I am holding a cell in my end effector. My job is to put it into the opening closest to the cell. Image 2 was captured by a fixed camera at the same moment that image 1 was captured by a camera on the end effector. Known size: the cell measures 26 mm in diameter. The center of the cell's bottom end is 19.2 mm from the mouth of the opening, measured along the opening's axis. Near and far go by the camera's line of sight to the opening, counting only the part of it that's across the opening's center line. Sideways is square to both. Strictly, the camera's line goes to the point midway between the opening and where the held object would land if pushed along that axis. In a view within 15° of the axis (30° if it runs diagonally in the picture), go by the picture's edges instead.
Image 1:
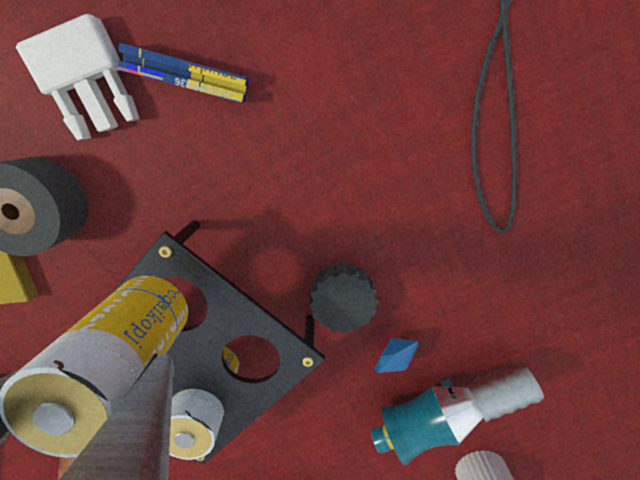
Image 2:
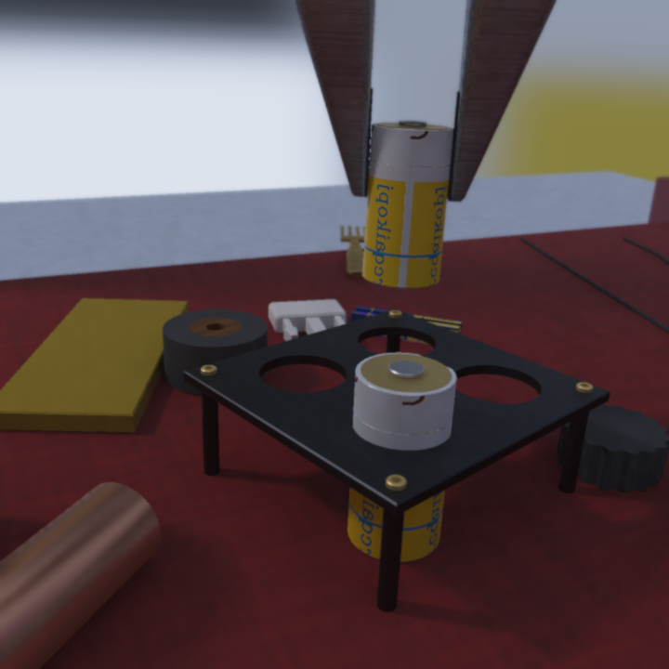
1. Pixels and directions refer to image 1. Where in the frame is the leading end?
(152, 308)
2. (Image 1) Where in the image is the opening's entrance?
(176, 305)
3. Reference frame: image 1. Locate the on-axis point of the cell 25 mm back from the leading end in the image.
(115, 349)
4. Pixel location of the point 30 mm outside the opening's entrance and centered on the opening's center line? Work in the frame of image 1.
(143, 350)
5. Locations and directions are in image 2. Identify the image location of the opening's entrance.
(396, 341)
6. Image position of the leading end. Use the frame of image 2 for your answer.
(400, 277)
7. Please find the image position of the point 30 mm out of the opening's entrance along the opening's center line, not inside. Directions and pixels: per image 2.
(403, 255)
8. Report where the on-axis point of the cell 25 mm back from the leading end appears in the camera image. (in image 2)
(406, 204)
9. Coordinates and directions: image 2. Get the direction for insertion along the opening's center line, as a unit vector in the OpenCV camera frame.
[-0.03, 0.93, 0.37]
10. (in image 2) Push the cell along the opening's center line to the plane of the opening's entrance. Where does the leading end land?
(396, 330)
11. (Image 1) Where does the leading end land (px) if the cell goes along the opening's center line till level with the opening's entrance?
(172, 284)
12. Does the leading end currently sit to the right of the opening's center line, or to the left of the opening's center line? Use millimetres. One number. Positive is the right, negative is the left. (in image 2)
0
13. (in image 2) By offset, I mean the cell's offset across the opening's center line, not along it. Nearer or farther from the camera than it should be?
farther
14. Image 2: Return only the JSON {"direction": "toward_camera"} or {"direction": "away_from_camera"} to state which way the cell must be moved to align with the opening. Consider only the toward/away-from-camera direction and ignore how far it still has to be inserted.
{"direction": "toward_camera"}
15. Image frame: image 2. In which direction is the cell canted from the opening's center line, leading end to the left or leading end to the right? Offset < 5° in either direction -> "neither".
neither
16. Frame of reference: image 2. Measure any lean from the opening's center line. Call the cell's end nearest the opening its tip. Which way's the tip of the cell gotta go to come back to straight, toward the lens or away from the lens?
Away
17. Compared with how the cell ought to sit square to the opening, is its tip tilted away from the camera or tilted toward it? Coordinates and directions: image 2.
Toward it
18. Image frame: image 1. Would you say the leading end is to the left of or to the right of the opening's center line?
Left
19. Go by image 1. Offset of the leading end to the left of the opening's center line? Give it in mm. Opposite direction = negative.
7
